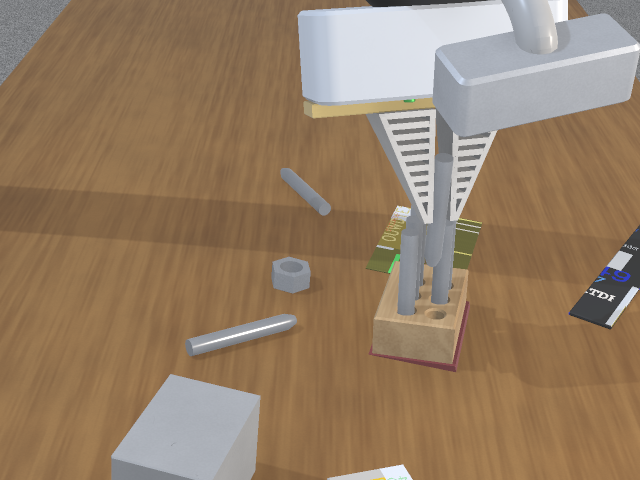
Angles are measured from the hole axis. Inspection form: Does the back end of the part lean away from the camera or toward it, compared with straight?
The back end leans 8° toward the camera.
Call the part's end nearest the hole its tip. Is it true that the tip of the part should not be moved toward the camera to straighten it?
No
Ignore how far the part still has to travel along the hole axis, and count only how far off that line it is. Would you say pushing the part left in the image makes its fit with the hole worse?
Yes
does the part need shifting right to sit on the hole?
yes
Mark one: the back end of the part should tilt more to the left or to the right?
left
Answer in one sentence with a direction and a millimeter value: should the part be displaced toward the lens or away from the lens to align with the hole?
It should be displaced 1.4 mm toward the lens.
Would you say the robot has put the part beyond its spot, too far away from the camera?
Yes
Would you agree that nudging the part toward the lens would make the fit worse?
No
